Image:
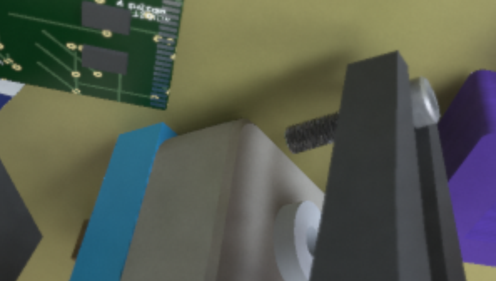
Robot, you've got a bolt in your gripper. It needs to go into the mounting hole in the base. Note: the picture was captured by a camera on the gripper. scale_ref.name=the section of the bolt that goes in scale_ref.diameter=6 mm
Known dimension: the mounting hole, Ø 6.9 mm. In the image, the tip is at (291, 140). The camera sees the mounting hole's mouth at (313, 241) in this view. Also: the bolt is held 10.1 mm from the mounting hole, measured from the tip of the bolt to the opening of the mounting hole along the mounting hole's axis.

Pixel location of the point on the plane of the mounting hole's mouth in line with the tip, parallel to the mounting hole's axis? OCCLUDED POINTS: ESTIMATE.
(250, 150)
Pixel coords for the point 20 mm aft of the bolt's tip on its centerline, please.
(377, 114)
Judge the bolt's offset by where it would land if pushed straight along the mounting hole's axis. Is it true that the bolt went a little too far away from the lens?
No
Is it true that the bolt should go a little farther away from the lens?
Yes
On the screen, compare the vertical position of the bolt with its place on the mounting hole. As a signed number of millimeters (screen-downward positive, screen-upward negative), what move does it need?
+22 mm
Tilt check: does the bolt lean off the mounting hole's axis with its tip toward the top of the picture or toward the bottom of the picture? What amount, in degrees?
down, 2.5 degrees
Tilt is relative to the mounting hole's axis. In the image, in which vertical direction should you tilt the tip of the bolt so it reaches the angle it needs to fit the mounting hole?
Up
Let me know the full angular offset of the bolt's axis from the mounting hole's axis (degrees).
3.1 degrees
